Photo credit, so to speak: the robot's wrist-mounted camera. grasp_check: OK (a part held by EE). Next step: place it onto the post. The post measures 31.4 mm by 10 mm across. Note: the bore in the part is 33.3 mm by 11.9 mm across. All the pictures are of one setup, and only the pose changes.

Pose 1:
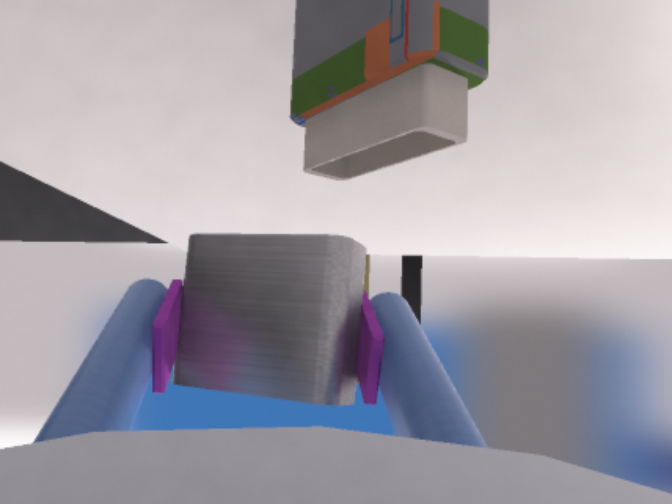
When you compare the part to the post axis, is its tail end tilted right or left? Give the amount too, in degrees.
left, 3°
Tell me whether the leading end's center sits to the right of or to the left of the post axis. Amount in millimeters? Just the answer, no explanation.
left, 18 mm
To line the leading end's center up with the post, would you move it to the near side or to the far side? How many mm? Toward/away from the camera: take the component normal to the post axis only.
near side, 26 mm
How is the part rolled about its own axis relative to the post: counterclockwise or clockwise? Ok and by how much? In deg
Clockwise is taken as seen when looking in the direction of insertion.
clockwise, 31°
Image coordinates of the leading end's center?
[275, 241]
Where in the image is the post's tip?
[377, 157]
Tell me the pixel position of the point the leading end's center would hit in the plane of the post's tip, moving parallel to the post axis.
[278, 193]

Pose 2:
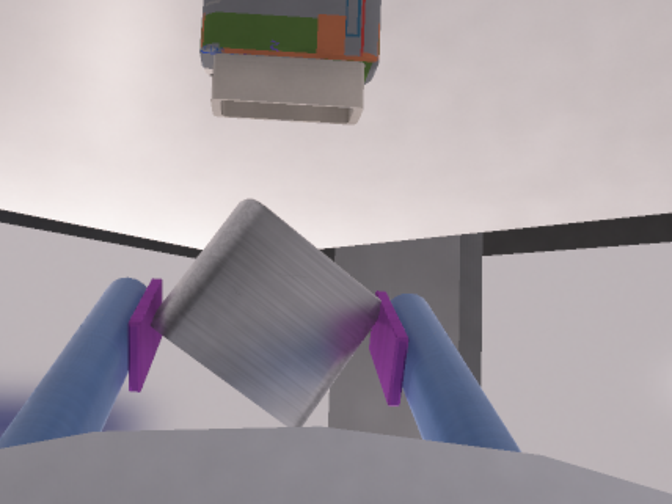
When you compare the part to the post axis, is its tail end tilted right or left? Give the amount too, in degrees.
left, 33°
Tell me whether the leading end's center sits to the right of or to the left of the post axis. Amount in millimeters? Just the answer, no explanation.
right, 7 mm
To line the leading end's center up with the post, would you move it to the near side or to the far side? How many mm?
near side, 5 mm
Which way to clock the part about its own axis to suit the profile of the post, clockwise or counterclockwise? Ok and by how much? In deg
counterclockwise, 16°
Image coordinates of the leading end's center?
[312, 254]
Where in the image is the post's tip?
[286, 112]
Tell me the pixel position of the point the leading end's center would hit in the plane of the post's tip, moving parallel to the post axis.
[318, 122]

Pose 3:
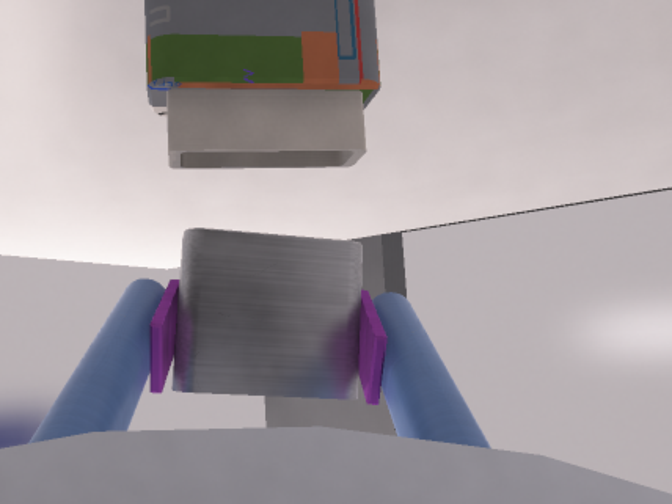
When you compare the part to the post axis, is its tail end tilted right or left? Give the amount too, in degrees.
left, 6°
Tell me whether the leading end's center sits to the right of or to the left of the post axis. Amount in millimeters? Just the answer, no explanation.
0 mm
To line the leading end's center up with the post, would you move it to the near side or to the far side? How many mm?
near side, 32 mm
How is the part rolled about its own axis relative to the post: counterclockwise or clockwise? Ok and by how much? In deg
clockwise, 2°
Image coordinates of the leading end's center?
[271, 240]
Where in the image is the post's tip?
[266, 159]
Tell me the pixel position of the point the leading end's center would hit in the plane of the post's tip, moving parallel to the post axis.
[270, 203]

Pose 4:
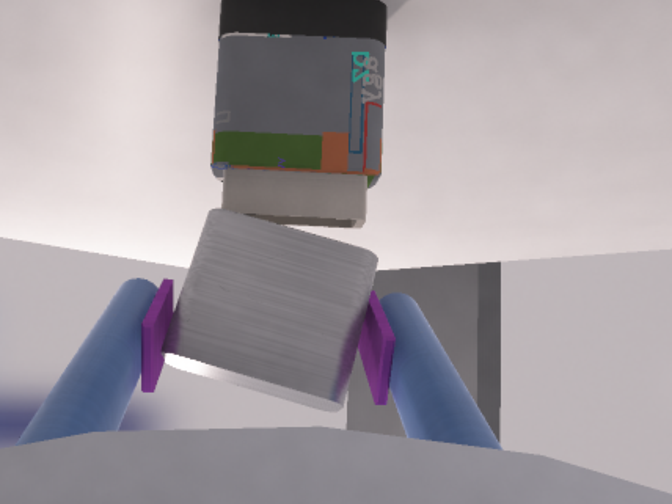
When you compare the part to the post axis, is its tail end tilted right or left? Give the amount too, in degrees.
left, 12°
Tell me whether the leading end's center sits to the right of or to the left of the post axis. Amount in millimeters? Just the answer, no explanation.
0 mm
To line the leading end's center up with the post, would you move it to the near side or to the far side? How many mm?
far side, 3 mm
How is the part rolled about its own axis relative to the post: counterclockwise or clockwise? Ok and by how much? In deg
clockwise, 2°
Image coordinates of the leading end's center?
[291, 242]
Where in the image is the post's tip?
[292, 220]
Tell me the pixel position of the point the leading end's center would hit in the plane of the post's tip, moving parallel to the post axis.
[292, 218]

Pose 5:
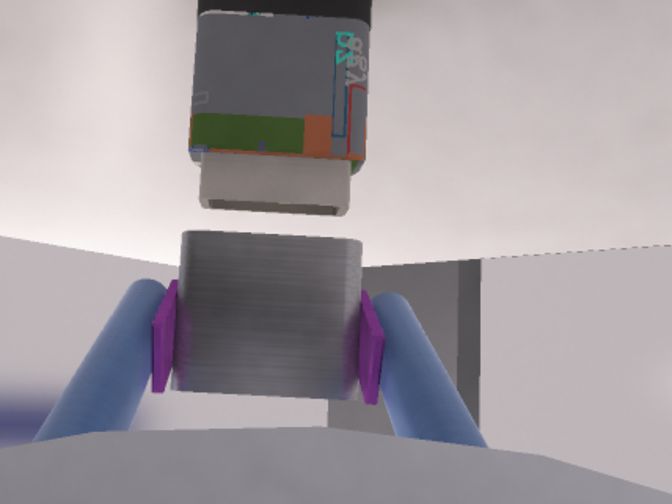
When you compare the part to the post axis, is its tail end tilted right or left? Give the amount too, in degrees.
0°
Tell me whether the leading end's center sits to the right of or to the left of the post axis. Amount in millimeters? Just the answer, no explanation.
0 mm
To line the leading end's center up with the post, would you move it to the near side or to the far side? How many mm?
0 mm
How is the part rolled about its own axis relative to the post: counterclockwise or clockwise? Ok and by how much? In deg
0°
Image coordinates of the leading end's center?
[271, 240]
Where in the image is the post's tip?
[273, 207]
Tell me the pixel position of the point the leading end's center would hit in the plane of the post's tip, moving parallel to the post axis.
[273, 207]

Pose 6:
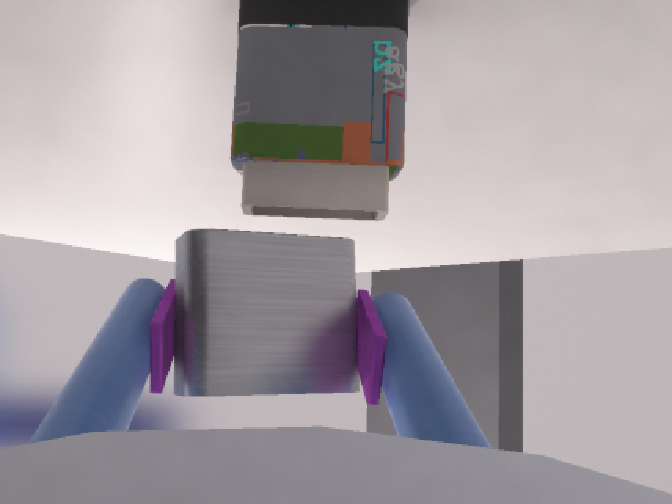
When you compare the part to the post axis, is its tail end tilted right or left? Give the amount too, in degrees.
right, 4°
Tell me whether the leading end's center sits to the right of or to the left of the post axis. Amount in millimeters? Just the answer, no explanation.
left, 10 mm
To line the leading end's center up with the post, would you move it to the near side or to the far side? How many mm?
far side, 4 mm
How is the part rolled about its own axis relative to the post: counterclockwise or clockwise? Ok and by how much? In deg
clockwise, 23°
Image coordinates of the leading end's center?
[266, 240]
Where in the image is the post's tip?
[313, 213]
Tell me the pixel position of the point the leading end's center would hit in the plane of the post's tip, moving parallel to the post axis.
[268, 207]

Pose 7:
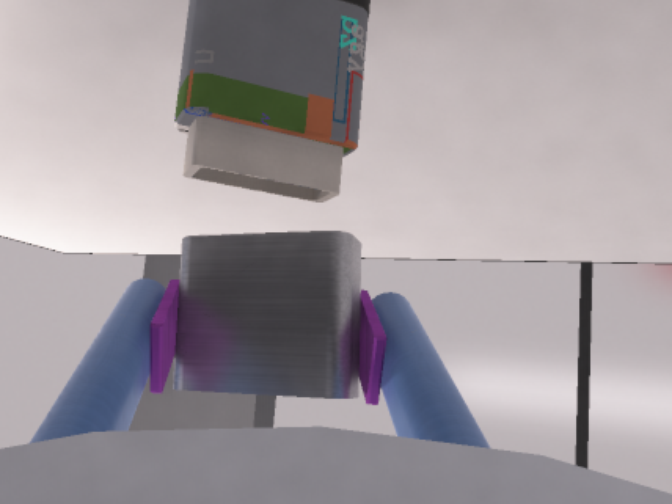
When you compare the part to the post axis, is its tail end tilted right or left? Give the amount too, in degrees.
right, 3°
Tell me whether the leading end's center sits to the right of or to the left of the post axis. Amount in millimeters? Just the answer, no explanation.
right, 3 mm
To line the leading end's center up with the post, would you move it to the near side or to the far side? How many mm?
near side, 7 mm
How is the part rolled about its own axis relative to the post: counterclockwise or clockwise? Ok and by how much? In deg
counterclockwise, 40°
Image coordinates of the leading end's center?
[270, 240]
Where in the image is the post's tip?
[261, 185]
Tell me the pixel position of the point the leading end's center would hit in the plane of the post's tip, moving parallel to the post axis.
[275, 194]
